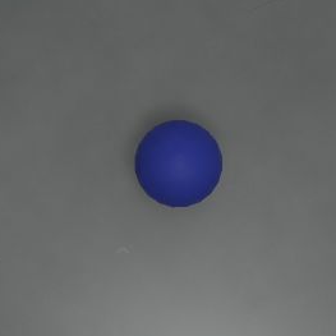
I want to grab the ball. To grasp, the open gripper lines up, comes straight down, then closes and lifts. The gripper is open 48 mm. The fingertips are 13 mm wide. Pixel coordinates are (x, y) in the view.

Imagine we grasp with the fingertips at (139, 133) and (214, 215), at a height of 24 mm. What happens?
It's held firmly, and lifts cleanly.
